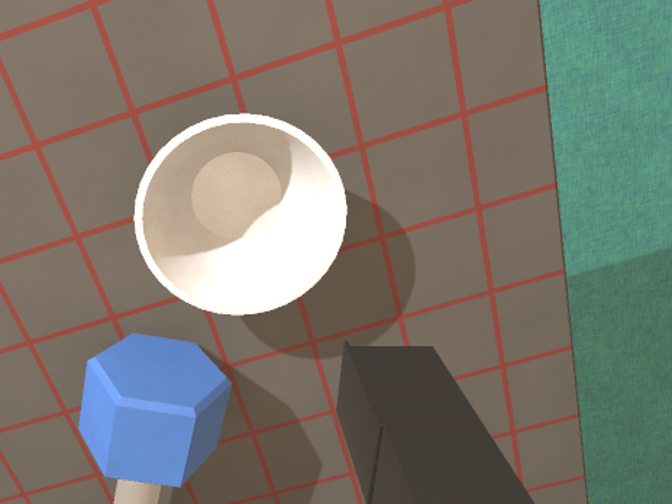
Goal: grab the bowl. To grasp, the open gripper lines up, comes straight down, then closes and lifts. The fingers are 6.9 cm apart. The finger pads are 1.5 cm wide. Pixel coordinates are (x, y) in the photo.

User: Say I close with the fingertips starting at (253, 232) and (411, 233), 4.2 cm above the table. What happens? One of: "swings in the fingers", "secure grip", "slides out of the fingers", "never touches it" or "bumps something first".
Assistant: never touches it
